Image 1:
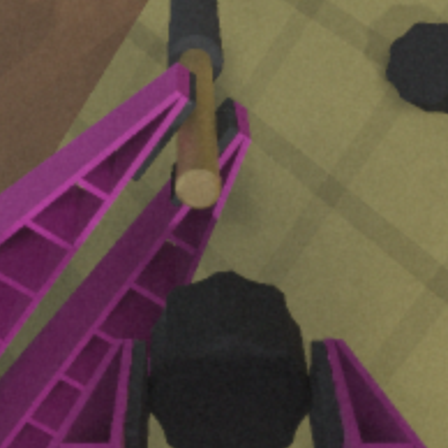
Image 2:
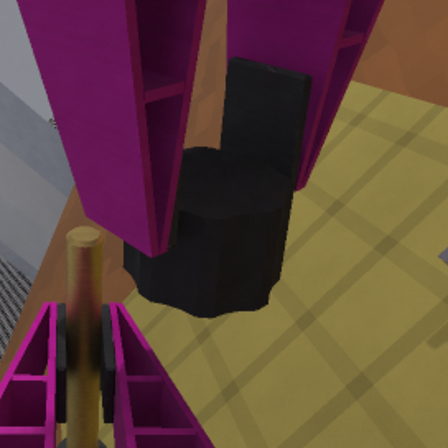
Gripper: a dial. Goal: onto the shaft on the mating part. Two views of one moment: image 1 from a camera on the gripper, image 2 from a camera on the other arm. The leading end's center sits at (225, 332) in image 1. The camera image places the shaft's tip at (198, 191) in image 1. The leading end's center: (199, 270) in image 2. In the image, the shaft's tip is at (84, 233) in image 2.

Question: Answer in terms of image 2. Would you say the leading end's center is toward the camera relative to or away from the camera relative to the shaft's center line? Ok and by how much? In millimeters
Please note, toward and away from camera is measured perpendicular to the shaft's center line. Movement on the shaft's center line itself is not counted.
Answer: 16.8 mm toward

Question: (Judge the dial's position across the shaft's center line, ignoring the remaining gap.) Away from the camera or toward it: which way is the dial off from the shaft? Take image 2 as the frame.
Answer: toward

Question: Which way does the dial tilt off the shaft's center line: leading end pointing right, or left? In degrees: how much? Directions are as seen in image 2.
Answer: 0.5° right
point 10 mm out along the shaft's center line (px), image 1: (199, 220)
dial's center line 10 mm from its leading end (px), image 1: (227, 368)
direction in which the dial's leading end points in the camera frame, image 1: [0.04, -0.39, 0.92]
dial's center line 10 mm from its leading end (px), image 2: (203, 223)
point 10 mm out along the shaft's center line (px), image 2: (85, 192)
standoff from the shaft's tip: 4.0 mm
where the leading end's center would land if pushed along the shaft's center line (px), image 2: (197, 288)
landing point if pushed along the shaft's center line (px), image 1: (224, 319)

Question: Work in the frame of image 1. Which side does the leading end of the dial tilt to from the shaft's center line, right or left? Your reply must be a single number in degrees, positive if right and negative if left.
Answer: 0.4
